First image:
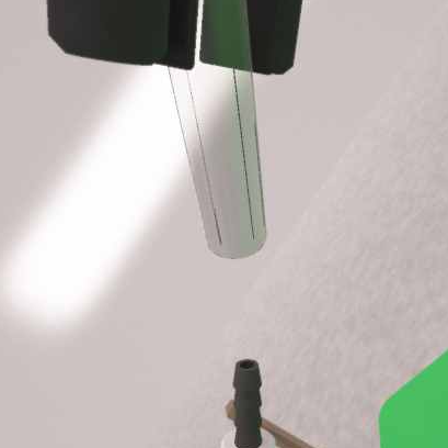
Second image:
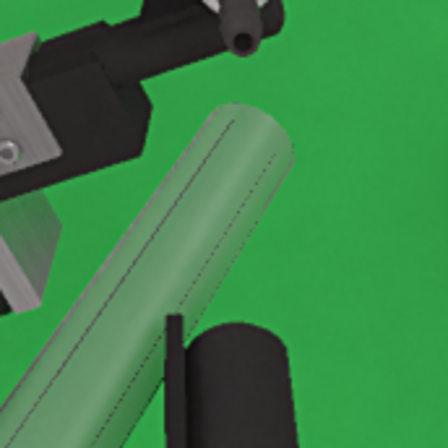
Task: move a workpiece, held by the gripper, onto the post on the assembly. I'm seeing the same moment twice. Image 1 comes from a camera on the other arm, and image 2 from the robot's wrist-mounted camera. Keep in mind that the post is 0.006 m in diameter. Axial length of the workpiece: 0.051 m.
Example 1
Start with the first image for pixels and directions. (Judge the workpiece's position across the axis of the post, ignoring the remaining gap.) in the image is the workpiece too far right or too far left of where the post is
too far left
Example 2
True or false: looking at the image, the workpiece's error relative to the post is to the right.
False
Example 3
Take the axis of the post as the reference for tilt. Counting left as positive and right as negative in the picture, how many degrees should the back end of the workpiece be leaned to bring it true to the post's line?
-5°
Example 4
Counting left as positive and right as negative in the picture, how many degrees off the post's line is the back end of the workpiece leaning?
5°
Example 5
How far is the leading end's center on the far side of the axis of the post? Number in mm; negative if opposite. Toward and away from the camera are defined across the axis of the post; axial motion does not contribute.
0.0
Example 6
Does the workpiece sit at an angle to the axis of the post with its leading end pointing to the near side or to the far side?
far side
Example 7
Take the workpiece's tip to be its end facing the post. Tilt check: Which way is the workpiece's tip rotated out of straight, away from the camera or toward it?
The tip is rotated 29° away from the camera.
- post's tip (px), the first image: (247, 365)
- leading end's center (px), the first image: (236, 237)
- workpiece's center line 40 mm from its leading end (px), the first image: (201, 7)
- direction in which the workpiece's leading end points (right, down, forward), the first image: [0.03, 0.63, 0.78]
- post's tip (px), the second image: (243, 42)
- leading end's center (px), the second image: (251, 140)
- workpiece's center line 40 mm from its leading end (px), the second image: (73, 410)
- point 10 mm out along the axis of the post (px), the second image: (248, 78)
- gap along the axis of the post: 26.7 mm
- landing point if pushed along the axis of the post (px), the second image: (238, 33)
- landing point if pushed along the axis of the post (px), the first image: (239, 365)
